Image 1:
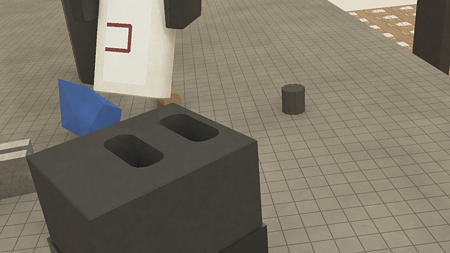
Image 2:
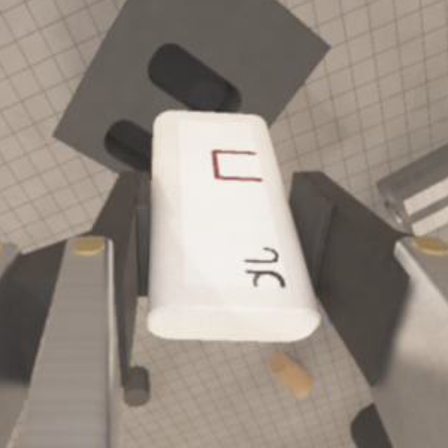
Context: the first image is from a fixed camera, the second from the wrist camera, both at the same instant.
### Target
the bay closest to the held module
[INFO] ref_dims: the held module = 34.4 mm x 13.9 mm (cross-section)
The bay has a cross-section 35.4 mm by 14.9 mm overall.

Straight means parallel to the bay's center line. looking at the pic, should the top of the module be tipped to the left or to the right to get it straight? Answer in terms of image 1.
left
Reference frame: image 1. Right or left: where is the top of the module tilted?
right
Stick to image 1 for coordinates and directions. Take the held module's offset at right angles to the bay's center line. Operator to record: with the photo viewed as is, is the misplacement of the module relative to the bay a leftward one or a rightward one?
Rightward
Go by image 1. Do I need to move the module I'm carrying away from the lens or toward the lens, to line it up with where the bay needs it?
I need to move it toward the lens.
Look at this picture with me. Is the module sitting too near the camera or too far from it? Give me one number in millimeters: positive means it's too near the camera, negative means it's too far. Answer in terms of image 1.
-9.3 mm
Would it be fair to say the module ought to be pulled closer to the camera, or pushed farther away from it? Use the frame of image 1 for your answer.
pulled
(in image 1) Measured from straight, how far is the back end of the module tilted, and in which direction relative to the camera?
16°, away from the camera
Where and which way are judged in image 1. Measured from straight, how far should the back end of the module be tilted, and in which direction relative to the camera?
16°, toward the camera
